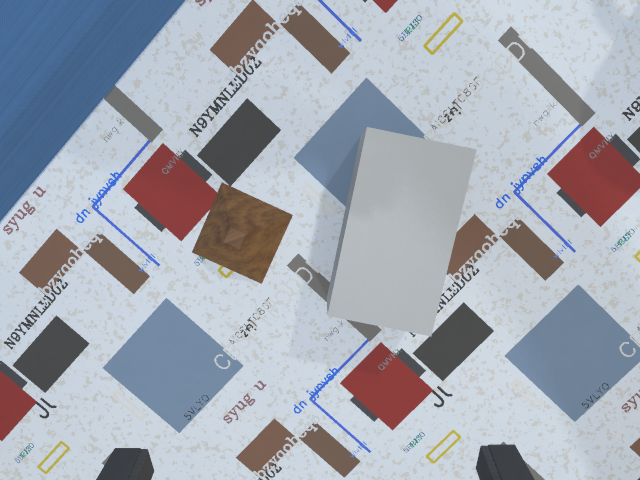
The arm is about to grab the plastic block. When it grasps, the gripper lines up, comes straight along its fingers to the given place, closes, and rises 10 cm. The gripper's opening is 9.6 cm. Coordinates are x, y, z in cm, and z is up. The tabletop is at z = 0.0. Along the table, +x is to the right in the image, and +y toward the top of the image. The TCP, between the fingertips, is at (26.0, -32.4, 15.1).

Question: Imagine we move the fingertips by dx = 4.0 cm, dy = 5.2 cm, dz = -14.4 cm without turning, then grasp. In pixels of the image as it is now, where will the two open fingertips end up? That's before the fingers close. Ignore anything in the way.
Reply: (306, 232) and (465, 229)

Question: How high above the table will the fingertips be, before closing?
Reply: 0.7 cm

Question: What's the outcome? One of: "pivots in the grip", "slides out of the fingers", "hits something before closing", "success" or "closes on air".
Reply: success

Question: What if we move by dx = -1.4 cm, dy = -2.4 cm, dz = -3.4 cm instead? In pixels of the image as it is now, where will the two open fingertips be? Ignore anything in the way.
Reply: (153, 462) and (406, 460)

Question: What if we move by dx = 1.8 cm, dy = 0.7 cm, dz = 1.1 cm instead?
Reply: (202, 459) and (562, 456)

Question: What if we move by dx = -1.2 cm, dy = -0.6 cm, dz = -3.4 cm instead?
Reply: (156, 417) and (413, 414)

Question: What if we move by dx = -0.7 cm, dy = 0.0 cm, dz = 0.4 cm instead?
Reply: (121, 467) and (457, 464)

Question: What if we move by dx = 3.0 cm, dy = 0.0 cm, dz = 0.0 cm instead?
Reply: (253, 459) and (580, 456)

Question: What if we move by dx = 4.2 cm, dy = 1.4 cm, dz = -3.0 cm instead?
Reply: (298, 372) and (566, 369)

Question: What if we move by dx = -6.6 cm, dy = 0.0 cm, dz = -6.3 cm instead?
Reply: (60, 368) and (277, 366)
